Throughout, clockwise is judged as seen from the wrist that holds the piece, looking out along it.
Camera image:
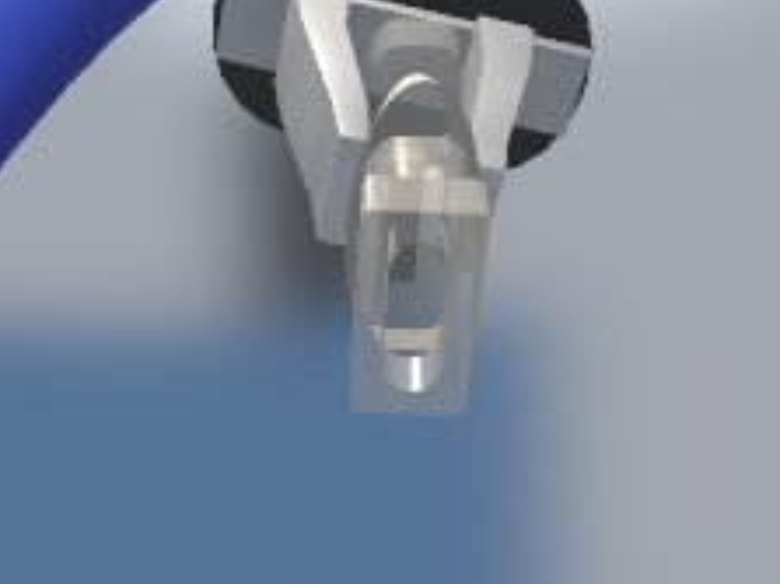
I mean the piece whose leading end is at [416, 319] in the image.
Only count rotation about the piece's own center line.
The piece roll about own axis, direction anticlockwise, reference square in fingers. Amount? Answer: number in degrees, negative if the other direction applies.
-10
